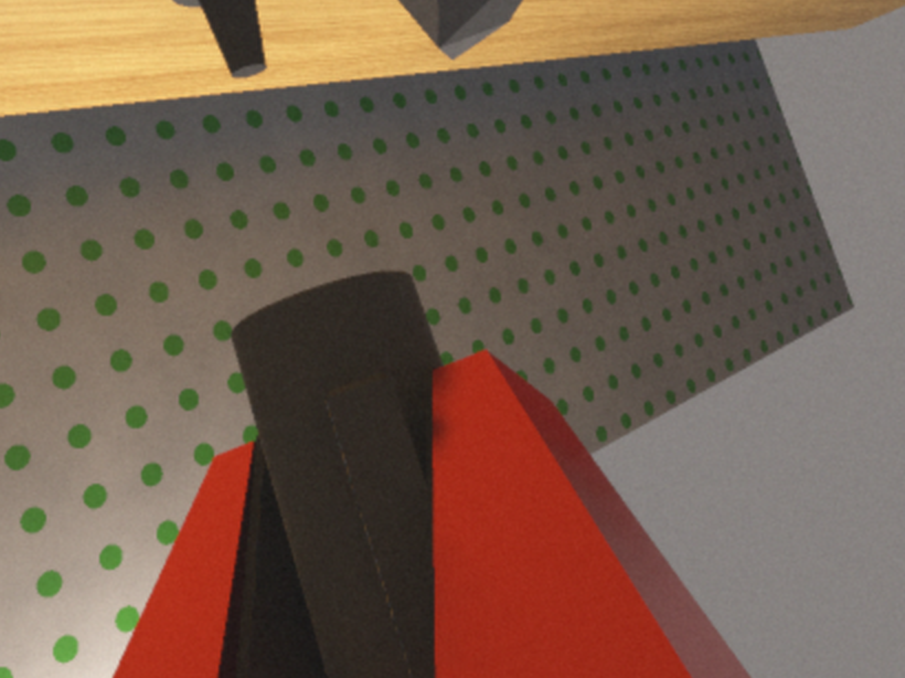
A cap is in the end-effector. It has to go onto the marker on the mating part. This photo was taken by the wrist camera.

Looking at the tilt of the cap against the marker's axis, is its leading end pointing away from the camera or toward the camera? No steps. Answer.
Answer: away
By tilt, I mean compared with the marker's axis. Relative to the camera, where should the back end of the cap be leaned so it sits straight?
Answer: Away from the camera
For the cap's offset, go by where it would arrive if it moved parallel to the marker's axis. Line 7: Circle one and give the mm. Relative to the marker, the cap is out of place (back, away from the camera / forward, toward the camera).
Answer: Forward, toward the camera, 4.6 mm
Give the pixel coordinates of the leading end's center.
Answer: [321, 304]
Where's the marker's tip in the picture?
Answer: [249, 71]
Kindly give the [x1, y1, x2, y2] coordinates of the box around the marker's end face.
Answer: [231, 64, 266, 78]
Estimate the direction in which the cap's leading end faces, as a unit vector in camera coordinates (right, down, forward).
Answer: [-0.31, -0.91, 0.28]
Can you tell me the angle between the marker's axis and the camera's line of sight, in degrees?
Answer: 73°
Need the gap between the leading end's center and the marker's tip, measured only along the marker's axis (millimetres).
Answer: 23.4 mm
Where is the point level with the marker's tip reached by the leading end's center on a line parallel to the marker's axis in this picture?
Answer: [247, 56]
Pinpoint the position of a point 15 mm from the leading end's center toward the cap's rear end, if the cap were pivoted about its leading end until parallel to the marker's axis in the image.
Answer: [371, 473]
